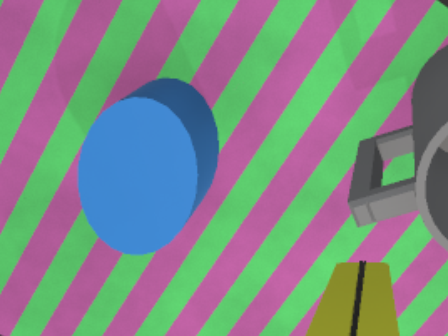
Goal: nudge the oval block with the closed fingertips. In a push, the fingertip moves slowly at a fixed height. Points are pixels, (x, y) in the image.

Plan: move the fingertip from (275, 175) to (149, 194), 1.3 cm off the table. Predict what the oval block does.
It slides, and turns clockwise by about 40° (seen from above).
